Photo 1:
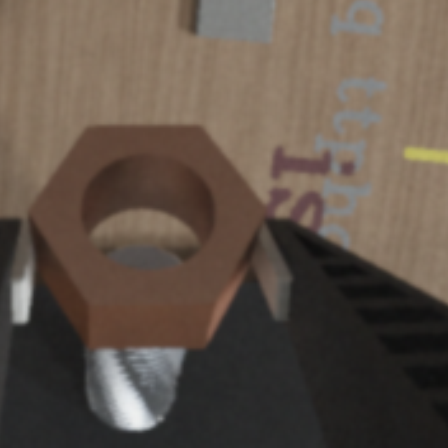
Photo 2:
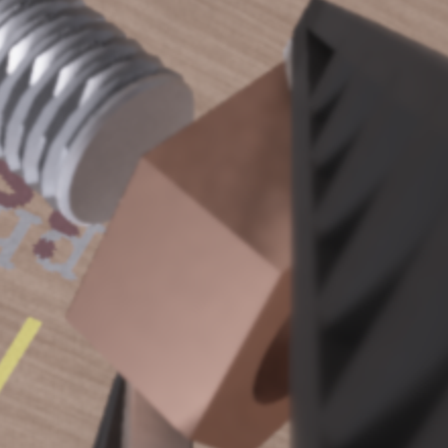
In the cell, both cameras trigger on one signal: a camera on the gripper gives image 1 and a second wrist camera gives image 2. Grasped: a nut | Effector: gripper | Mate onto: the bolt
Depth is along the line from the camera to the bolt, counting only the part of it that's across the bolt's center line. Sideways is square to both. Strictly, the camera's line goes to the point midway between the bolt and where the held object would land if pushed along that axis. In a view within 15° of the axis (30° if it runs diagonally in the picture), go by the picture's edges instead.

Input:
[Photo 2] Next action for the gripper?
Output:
It's lined up and straight, so push it straight on.
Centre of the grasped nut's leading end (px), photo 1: [143, 262]
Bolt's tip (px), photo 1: [140, 290]
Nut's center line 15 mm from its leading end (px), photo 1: [147, 216]
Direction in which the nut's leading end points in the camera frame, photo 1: [0.00, 0.55, 0.83]
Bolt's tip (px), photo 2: [133, 155]
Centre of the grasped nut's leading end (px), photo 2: [203, 214]
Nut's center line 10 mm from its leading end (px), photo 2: [274, 274]
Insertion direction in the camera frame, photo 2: [-0.69, -0.55, 0.47]
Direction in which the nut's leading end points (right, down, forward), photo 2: [-0.69, -0.55, 0.47]
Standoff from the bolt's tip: 10.6 mm
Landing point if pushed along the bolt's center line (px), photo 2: [133, 155]
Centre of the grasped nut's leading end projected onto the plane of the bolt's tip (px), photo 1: [140, 290]
